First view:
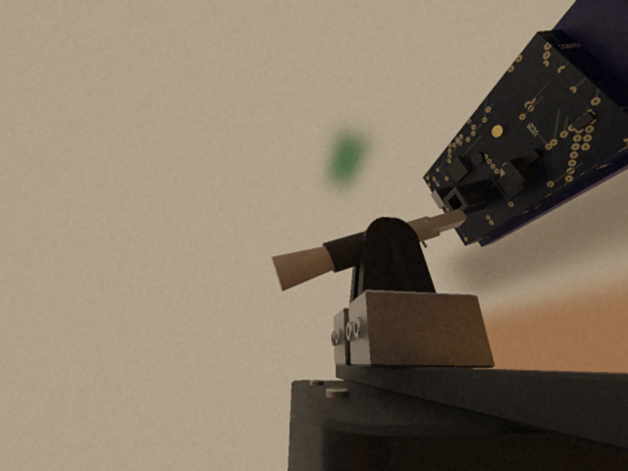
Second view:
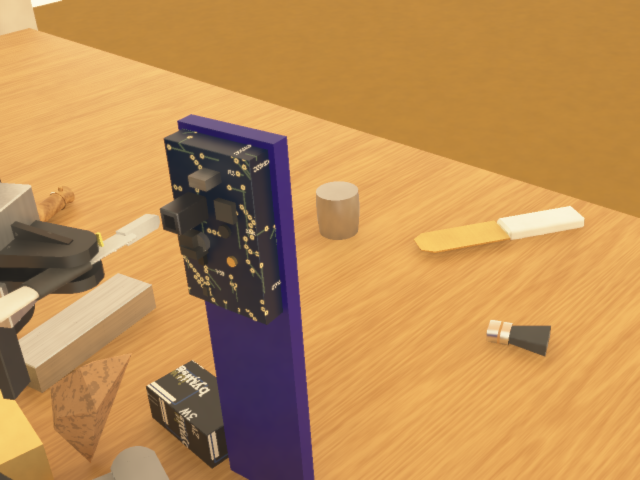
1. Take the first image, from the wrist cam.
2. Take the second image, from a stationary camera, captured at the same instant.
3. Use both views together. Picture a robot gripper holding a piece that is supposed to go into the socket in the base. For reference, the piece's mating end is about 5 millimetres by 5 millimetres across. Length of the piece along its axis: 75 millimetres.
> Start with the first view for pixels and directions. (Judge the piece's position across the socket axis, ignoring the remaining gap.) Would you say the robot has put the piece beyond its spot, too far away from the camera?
No
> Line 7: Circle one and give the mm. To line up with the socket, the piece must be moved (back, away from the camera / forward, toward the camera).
Back, away from the camera, 2.0 mm
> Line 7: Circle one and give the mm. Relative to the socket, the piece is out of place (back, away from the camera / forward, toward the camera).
Forward, toward the camera, 2.0 mm
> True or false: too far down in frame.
True
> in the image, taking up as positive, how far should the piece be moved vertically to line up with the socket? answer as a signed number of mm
+6.1 mm
